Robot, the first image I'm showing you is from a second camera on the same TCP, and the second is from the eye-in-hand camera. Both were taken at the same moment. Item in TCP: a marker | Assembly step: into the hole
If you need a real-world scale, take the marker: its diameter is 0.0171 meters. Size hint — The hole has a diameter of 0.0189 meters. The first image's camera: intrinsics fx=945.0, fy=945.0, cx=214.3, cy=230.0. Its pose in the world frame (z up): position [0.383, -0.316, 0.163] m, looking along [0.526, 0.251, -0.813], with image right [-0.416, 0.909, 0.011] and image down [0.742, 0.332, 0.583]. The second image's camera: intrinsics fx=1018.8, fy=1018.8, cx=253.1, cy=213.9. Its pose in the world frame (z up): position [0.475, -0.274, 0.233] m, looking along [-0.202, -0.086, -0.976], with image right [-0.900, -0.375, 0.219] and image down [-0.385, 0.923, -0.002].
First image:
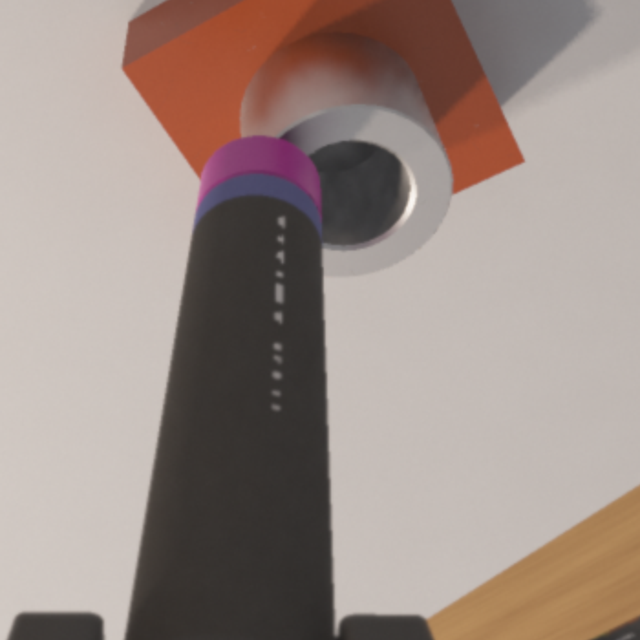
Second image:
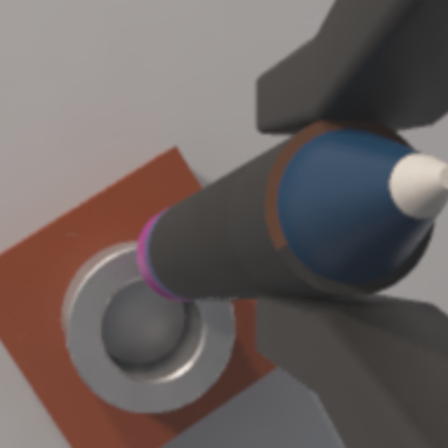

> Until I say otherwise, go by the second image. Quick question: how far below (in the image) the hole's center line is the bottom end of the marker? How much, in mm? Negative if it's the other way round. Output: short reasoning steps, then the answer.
Leading end at [182, 254], hole at [152, 329]
Gap along the axis ≈ 4.6 mm
Pushed straight in, it lands at [178, 253]
Its miss has a component of 75.2 px toward the top of the picture
Scale that way ≈ 5.39 px/mm
Offset = 75.2 / 5.39 = 14.0 mm
Answer: -14.0
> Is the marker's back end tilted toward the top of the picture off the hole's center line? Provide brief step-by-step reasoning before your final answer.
Leading end at [182, 254]
50 mm back along its center line: [247, 235]
If it were straight, that would be at [239, 268]
The difference has a component of 32.1 px toward the top of the picture
At about 7.45 px/mm, that's 32.1 / 7.45 = 4.3 mm
Its back end leans asin(4.3 / 50) = 5° that way, so its leading end points toward the bottom of the picture
Answer: Yes
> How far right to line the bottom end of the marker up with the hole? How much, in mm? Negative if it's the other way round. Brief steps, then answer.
Leading end at [182, 254], hole at [152, 329]
Gap along the axis ≈ 4.6 mm
Pushed straight in, it lands at [178, 253]
Its miss has a component of 26.3 px right
Scale that way ≈ 5.36 px/mm
Offset = 26.3 / 5.36 = 4.9 mm
Answer: -4.9
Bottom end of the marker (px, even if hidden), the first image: [260, 184]
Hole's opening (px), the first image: [349, 197]
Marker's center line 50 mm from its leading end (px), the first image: [243, 445]
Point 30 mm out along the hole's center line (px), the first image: [379, 330]
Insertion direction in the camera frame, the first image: [-0.01, -0.58, 0.81]
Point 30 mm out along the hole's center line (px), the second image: [176, 349]
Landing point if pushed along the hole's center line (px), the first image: [258, 167]
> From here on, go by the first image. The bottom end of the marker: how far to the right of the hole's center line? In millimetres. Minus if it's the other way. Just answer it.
-12.5
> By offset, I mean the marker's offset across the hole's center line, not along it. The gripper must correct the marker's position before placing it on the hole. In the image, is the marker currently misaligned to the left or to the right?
To the left
